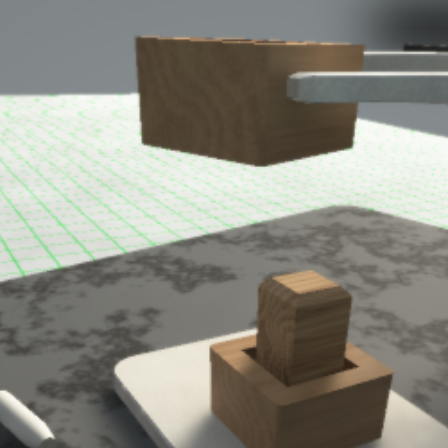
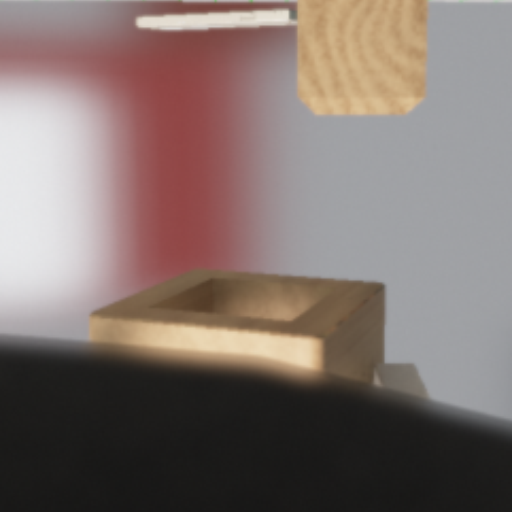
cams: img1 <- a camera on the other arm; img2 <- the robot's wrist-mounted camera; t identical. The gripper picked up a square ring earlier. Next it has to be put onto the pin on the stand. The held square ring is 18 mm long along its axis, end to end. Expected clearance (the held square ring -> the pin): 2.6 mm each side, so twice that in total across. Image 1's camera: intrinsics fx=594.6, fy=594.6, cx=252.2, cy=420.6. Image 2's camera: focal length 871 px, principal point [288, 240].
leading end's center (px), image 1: [249, 146]
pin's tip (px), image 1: [305, 281]
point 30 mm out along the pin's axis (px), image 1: [318, 128]
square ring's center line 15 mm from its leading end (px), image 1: [251, 60]
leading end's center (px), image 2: [247, 297]
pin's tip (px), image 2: [357, 113]
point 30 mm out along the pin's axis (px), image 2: [354, 345]
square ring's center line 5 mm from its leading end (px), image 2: [248, 332]
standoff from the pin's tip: 25.1 mm
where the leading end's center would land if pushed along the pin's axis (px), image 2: [246, 112]
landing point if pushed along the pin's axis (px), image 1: [246, 266]
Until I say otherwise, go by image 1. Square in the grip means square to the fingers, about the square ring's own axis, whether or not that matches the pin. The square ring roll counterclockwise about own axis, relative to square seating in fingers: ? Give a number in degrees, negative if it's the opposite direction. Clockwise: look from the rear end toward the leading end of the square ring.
20
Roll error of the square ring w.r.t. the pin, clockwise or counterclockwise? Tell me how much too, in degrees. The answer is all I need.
counterclockwise, 20°
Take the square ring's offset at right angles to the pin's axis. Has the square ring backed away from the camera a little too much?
Yes
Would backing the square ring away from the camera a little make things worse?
Yes
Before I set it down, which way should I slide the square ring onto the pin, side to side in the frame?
Right
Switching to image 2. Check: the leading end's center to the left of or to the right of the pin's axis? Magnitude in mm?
left, 14.2 mm
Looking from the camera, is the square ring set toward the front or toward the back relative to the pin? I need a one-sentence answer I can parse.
It is set toward the back.
